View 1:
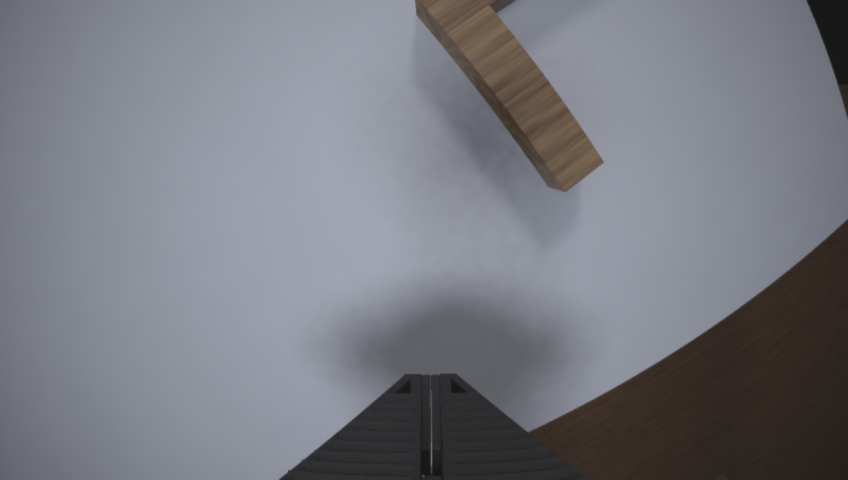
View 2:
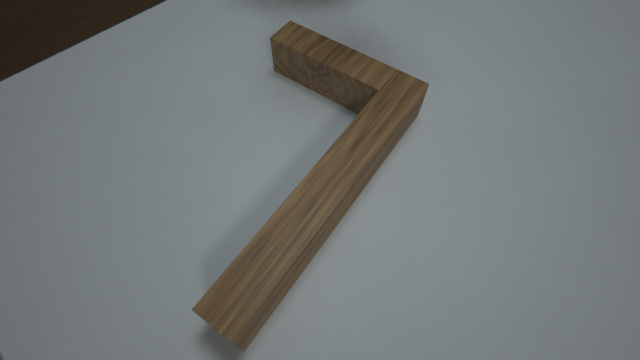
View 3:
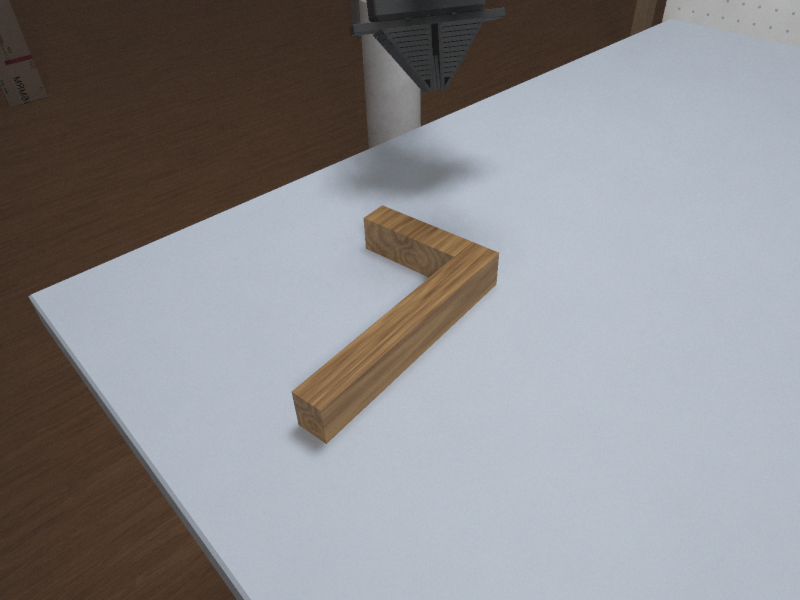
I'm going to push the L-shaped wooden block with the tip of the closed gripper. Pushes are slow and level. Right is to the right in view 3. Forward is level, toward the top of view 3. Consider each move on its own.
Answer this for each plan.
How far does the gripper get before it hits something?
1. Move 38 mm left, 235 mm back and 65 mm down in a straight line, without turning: About 214 mm
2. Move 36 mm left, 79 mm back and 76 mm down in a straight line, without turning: About 93 mm
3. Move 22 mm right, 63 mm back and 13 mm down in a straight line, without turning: All the way
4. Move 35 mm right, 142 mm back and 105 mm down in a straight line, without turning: About 125 mm
